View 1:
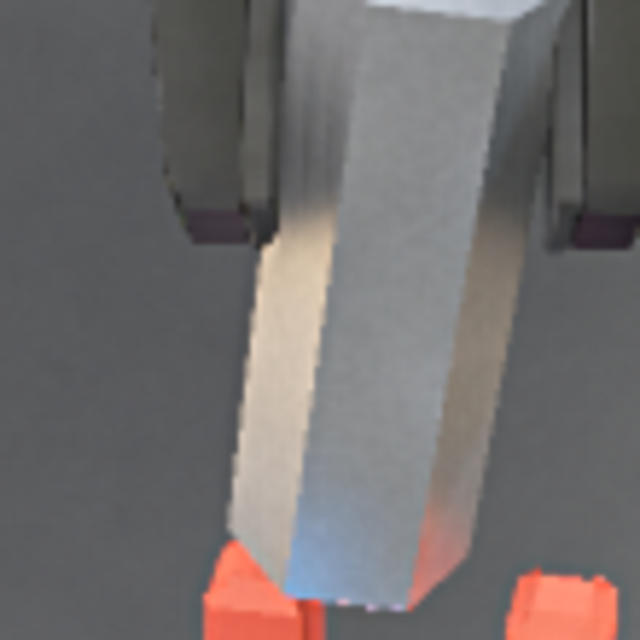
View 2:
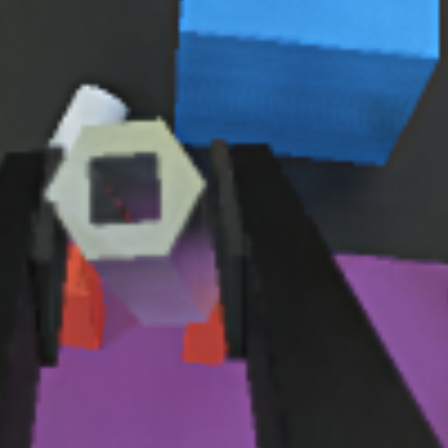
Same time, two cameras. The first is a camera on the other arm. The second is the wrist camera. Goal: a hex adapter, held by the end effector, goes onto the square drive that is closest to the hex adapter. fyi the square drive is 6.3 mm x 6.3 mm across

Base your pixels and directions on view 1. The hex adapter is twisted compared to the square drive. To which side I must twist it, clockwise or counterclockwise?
Clockwise
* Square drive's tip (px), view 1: (262, 562)
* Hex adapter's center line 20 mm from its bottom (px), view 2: (152, 236)
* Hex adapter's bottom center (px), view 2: (173, 273)
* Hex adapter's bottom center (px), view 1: (347, 545)
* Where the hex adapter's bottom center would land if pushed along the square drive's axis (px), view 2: (173, 277)
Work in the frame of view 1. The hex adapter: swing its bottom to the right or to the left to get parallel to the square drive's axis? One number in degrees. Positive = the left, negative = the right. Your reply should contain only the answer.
-8
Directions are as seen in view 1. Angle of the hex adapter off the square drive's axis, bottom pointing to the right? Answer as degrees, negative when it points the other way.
-8
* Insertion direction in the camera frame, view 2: [0.03, 0.43, 0.90]
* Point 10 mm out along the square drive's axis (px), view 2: (220, 264)
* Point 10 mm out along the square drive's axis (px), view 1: (258, 433)
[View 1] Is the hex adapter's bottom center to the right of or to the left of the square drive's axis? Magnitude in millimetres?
5.3 mm right
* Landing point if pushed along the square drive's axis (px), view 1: (348, 573)
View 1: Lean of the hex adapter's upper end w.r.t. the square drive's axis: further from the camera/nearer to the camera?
Further
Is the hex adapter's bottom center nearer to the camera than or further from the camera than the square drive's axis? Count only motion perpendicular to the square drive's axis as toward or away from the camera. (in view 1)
Nearer
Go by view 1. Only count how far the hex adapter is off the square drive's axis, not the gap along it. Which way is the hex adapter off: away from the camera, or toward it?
toward
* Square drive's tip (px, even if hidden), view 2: (216, 284)
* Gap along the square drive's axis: 2.2 mm
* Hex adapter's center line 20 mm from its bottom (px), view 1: (390, 269)
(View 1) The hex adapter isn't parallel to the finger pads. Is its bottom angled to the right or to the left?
Left
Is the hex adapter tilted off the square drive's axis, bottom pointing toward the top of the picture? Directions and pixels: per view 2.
Yes
